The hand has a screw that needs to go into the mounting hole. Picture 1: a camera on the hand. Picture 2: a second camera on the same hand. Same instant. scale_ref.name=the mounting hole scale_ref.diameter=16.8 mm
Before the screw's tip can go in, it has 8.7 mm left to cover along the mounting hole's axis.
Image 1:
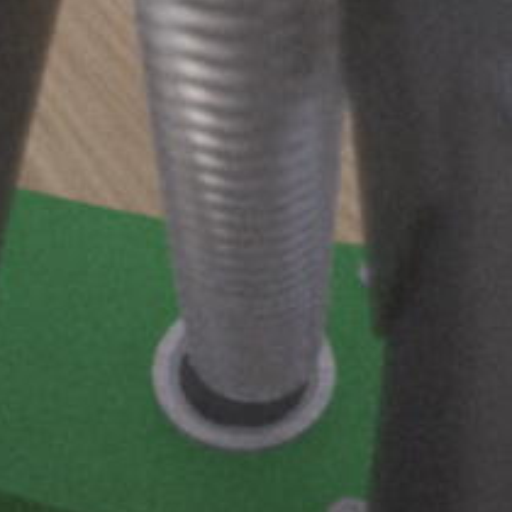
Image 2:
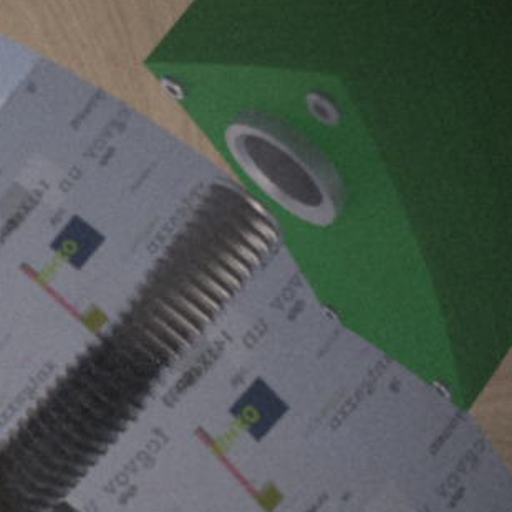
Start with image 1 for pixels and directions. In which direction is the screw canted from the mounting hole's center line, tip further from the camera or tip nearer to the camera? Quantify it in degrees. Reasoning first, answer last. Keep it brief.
Tip at [255, 349]
50 mm back along its center line: [247, 107]
If it were straight, that would be at [275, 115]
The difference has a component of 6.7 px further from the camera
At about 9.49 px/mm, that's 6.7 / 9.49 = 0.7 mm
Its rear end leans asin(0.7 / 50) = 1° that way, so its tip points nearer to the camera
Final answer: nearer, 1°

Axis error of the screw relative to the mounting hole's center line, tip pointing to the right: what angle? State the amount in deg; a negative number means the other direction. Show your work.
Tip at [255, 349]
50 mm back along its center line: [247, 107]
If it were straight, that would be at [275, 115]
The difference has a component of 28.4 px to the left
At about 12.64 px/mm, that's 28.4 / 12.64 = 2.2 mm
Its rear end leans asin(2.2 / 50) = 3° that way, so its tip points to the right
Final answer: +3
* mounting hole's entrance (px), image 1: [244, 370]
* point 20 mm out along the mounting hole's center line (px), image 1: [248, 311]
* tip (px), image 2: [248, 207]
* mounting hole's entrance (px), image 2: [279, 175]
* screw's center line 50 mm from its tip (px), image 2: [66, 432]
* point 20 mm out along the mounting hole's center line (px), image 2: [212, 260]
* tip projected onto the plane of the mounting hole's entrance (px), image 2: [276, 170]
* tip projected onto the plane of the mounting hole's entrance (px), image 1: [253, 372]
